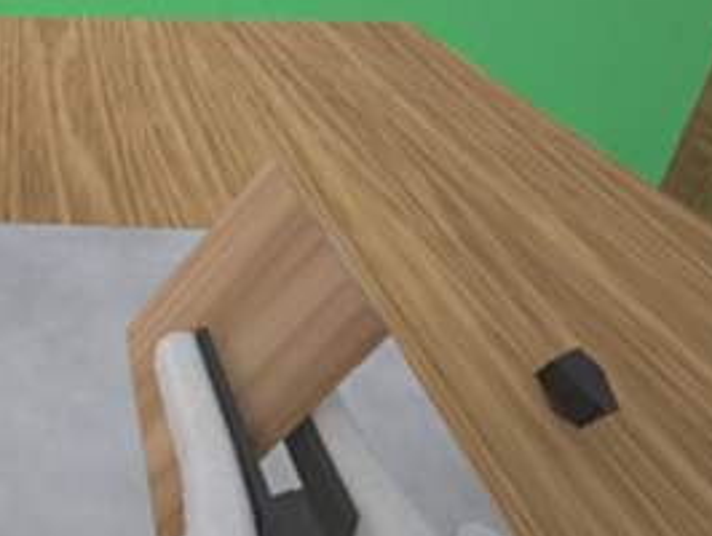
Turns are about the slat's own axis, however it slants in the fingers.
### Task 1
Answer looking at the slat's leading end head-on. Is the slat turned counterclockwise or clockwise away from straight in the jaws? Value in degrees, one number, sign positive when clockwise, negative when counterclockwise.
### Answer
-32
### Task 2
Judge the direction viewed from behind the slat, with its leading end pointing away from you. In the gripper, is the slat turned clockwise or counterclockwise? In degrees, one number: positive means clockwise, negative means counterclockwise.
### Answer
32
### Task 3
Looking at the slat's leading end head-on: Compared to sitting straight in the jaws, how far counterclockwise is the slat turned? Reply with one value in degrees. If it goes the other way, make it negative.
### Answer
32
